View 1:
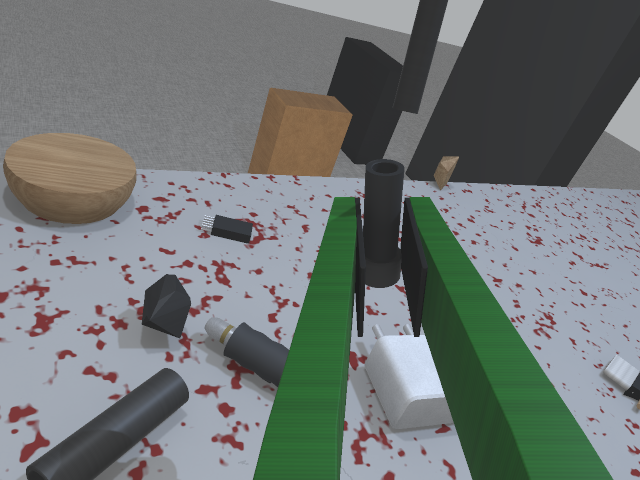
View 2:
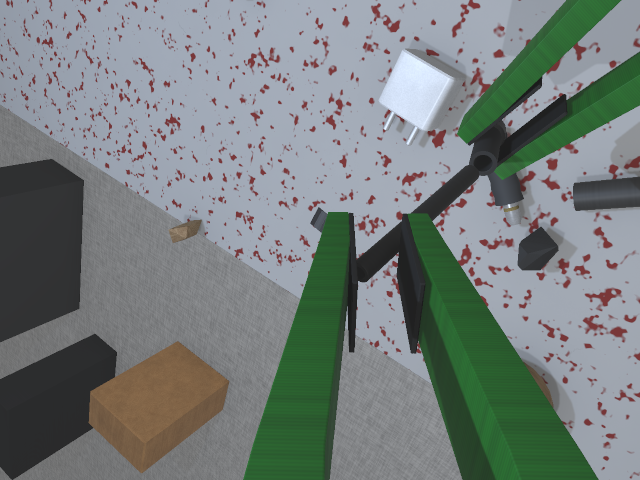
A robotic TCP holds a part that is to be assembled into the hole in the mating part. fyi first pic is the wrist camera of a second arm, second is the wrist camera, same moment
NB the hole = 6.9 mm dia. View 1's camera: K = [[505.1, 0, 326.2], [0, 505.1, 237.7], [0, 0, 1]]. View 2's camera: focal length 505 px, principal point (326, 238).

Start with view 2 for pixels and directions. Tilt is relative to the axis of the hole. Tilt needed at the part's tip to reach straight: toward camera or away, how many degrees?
Away, 5°

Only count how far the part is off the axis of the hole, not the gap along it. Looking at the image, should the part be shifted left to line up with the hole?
No

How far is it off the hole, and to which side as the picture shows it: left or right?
4 mm to the left

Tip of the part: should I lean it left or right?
Left.

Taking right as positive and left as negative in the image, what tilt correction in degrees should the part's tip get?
-19°

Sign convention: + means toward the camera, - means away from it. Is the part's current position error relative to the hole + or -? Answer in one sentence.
The error is +.

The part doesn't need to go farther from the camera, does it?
Yes, it does.
